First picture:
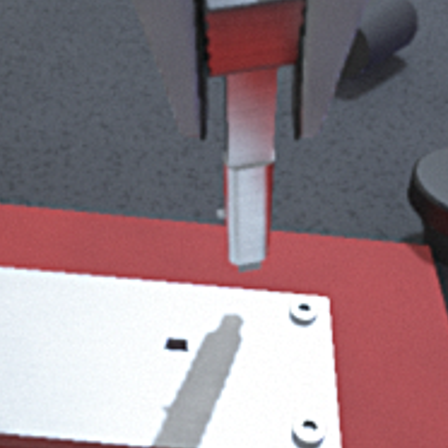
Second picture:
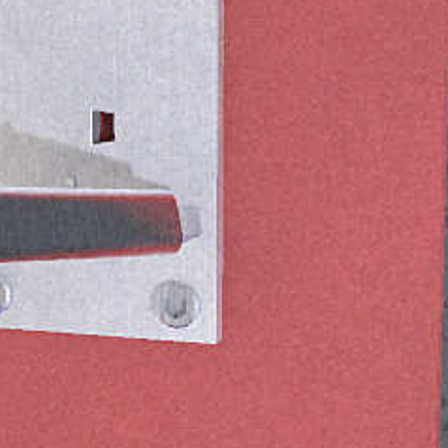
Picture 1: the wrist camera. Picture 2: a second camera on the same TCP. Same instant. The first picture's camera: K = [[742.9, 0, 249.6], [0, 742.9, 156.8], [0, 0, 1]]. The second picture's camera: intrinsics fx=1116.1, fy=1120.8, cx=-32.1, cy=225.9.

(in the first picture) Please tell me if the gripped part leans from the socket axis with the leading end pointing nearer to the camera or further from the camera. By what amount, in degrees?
22 degrees further
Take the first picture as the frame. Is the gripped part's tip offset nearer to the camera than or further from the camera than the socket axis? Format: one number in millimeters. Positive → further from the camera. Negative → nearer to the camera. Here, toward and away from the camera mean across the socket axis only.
+16
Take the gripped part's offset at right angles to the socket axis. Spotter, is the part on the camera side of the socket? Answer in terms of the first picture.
No
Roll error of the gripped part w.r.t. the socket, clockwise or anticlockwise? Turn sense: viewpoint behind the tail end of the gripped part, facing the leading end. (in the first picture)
anticlockwise
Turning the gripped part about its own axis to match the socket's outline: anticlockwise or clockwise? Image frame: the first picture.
clockwise
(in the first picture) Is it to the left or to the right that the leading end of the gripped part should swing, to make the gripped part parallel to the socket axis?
left
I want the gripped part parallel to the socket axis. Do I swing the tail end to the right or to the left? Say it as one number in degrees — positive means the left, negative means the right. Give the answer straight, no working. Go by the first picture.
-4
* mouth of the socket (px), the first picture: (176, 344)
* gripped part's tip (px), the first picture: (247, 264)
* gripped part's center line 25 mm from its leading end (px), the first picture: (248, 203)
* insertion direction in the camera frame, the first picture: [-0.10, 0.83, 0.55]
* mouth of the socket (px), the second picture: (102, 127)
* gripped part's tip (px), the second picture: (191, 222)
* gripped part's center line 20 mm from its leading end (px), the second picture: (94, 223)
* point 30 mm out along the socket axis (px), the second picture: (23, 132)
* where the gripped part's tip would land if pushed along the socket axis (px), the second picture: (207, 216)
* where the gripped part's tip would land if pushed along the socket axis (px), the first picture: (243, 295)
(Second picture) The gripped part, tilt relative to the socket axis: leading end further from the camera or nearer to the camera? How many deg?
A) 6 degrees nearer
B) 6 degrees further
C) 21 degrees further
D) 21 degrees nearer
D
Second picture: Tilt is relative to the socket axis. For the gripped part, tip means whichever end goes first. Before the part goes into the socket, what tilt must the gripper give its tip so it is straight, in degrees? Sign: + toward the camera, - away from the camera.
-21°
